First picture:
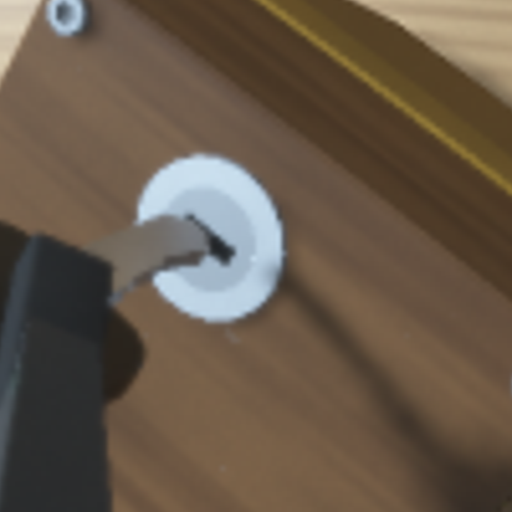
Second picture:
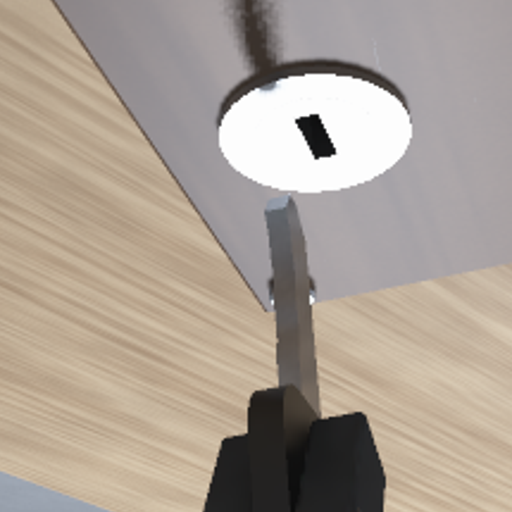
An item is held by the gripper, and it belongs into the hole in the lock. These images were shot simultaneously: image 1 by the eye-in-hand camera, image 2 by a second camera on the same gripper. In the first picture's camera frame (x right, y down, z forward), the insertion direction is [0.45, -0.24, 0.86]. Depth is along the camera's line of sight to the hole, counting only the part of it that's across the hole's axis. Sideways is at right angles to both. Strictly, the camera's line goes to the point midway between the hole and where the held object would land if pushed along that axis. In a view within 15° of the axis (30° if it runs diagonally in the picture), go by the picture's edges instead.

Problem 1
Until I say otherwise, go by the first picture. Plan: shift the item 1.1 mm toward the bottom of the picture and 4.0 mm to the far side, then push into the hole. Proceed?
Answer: Yes. It's already straight, so go ahead.
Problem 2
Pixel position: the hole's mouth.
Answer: (207, 239)
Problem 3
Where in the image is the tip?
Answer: (195, 234)
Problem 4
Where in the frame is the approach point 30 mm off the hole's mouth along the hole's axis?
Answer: (70, 303)
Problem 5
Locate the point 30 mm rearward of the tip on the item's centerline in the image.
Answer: (47, 301)
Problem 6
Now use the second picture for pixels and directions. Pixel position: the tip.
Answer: (282, 202)
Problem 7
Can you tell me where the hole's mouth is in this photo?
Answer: (316, 136)
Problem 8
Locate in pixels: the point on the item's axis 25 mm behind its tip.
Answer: (300, 413)
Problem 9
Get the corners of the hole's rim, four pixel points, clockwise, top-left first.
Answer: (293, 117), (318, 112), (338, 154), (314, 159)
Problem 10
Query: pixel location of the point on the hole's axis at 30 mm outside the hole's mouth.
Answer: (340, 380)
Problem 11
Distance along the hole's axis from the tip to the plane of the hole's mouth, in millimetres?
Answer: 8.3 mm
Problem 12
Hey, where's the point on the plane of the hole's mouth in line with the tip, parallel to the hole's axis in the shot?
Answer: (277, 139)
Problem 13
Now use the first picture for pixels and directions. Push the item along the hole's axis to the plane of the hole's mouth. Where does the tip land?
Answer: (229, 219)
